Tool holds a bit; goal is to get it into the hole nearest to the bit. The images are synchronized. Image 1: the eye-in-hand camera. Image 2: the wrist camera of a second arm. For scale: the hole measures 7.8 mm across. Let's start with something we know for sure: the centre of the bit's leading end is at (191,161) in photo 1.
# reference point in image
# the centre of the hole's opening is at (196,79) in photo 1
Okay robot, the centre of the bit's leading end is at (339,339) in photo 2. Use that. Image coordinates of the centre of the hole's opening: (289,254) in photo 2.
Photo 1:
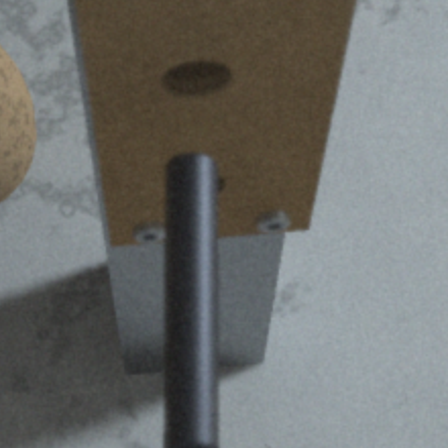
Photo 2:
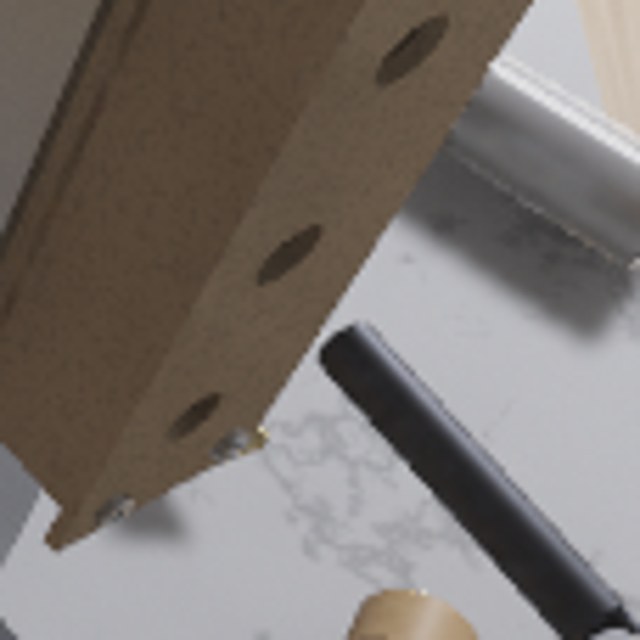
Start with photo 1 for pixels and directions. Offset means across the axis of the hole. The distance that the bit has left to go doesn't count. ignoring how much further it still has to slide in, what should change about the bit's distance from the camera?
make it closer
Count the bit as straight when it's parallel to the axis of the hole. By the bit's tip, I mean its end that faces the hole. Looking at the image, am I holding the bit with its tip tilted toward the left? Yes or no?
No
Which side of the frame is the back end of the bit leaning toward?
Left
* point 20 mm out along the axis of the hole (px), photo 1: (214,249)
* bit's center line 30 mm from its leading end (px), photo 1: (191,427)
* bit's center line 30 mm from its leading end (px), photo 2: (575,602)
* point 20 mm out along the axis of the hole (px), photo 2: (452,410)
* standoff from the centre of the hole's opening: 9 mm
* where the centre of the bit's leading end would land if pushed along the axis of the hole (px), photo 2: (271,273)
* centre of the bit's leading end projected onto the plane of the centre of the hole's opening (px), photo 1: (184,89)
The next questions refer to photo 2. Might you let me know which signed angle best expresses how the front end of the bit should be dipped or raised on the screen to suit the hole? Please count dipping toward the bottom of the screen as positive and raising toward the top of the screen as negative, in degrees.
+4°
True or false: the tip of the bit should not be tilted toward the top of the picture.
True
